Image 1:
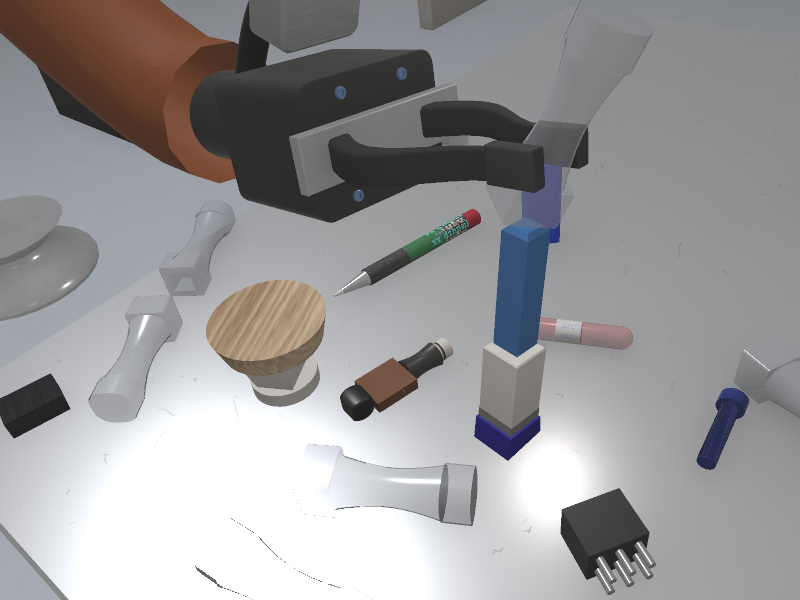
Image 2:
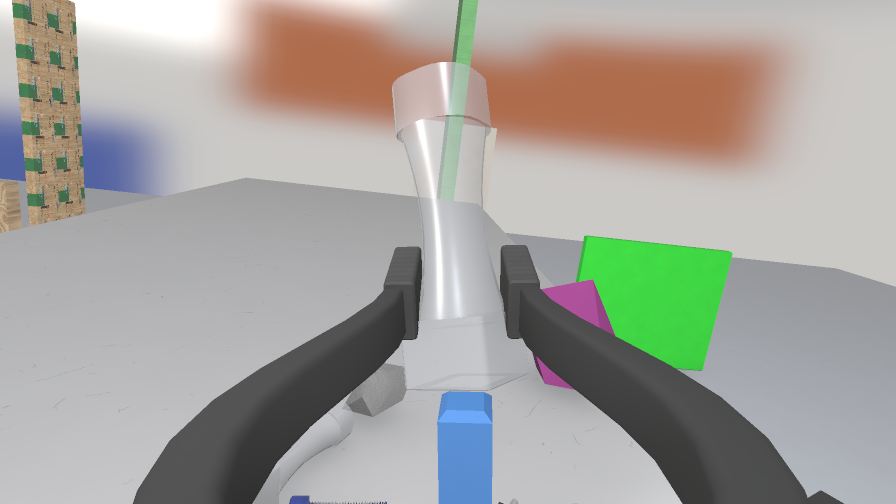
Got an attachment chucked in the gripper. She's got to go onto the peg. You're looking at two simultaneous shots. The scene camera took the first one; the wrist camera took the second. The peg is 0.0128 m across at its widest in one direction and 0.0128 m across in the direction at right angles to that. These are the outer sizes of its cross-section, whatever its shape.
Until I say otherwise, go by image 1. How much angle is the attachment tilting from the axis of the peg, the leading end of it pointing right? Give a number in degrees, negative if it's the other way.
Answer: -18

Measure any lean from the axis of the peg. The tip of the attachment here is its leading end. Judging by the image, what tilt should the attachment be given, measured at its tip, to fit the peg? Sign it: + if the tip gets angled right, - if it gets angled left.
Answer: 18°

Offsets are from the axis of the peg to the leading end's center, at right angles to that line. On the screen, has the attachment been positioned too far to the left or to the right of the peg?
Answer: It has been positioned too far to the left.

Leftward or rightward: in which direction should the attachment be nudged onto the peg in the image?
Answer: Rightward

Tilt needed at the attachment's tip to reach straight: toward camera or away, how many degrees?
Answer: Toward, 6°

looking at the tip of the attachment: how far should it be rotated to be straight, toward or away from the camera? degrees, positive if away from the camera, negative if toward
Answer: -6°

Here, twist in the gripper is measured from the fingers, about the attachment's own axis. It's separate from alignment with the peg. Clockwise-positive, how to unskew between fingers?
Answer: -31°

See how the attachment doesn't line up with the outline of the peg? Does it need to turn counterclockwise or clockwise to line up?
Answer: counterclockwise

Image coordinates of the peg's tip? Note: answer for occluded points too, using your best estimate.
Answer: (526, 225)

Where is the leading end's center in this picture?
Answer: (520, 207)

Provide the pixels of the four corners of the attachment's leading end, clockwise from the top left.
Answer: (484, 185), (536, 191), (557, 229), (503, 225)

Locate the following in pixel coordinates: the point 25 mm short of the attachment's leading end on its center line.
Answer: (548, 150)

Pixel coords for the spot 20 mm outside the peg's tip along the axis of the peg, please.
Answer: (531, 175)

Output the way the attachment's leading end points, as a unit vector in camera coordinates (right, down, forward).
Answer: [-0.29, 0.68, 0.67]

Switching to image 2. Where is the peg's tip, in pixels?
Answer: (465, 400)

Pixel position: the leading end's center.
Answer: (469, 381)

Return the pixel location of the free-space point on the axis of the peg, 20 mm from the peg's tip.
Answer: (465, 323)

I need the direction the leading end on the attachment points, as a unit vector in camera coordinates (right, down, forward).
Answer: [0.10, 0.99, -0.11]

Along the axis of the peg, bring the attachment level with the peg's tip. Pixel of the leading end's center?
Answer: (469, 406)

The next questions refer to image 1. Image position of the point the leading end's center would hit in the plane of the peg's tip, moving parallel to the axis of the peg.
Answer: (519, 223)

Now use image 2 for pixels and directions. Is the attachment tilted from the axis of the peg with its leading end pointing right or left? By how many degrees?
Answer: 6° right
